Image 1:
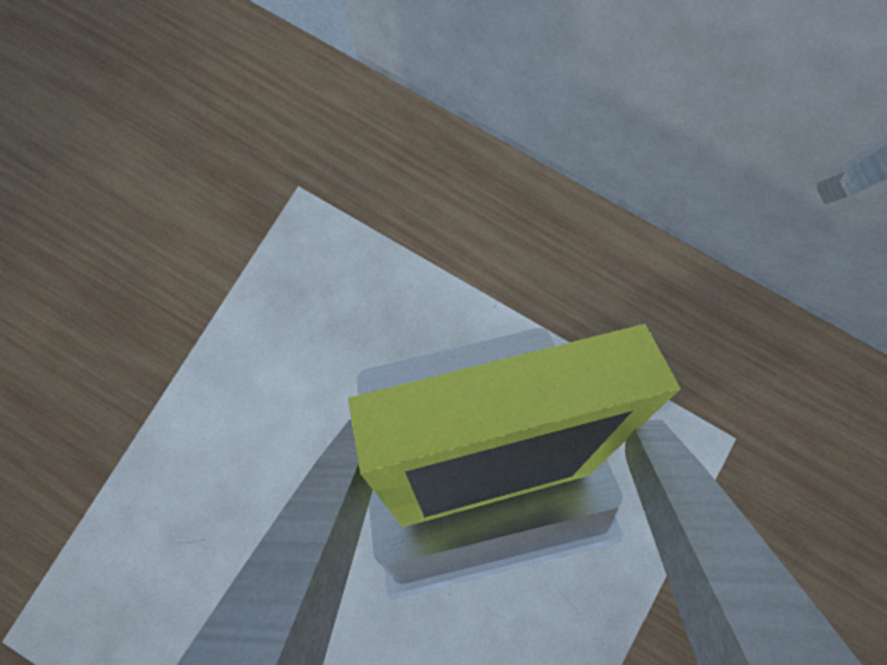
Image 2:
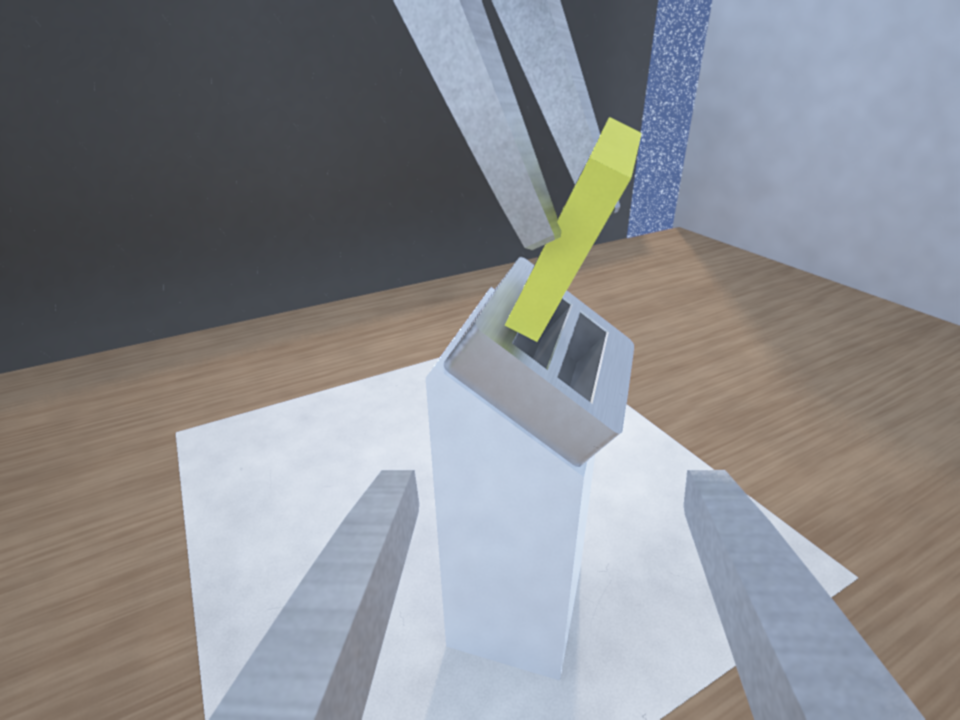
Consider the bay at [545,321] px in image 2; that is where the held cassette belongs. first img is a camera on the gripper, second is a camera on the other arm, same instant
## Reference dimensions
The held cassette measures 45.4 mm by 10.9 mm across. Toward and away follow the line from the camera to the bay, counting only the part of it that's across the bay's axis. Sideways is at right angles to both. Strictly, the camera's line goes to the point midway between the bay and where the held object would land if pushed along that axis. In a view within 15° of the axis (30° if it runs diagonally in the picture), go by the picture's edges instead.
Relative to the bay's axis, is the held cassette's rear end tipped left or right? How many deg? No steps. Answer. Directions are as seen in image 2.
10° left
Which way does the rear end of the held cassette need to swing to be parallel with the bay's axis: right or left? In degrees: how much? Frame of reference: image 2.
10° right
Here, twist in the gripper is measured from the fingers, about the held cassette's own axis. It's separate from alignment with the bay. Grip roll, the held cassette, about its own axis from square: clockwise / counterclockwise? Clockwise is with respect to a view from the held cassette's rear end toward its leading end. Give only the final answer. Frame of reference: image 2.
counterclockwise
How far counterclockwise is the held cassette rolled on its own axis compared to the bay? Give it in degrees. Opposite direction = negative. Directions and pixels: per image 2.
+2
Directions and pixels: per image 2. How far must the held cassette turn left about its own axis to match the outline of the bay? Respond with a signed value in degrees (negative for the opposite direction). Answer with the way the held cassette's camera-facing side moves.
+2
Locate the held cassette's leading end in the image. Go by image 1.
[490, 477]
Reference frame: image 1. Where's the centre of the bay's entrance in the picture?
[483, 457]
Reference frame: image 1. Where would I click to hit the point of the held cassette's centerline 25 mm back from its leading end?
[498, 449]
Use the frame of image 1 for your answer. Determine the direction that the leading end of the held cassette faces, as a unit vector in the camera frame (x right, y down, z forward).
[0.03, 0.50, 0.86]
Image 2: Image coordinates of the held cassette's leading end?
[536, 298]
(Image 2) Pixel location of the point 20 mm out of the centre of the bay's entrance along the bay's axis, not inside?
[583, 279]
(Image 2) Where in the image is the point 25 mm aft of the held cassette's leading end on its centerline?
[570, 234]
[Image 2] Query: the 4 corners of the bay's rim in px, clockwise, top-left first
[544, 283], [571, 304], [546, 368], [513, 343]
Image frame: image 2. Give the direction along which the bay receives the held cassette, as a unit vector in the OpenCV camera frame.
[-0.52, 0.63, 0.58]
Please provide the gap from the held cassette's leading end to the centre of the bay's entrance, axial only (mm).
5.0
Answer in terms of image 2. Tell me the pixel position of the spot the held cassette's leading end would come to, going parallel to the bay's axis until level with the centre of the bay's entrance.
[527, 308]
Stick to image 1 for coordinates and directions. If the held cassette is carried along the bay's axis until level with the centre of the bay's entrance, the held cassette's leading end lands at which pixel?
[491, 485]
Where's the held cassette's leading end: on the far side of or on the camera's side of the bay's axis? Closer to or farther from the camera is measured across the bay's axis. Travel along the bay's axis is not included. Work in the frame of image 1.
camera's side
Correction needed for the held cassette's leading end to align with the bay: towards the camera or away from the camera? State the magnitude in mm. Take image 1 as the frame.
7.5 mm away
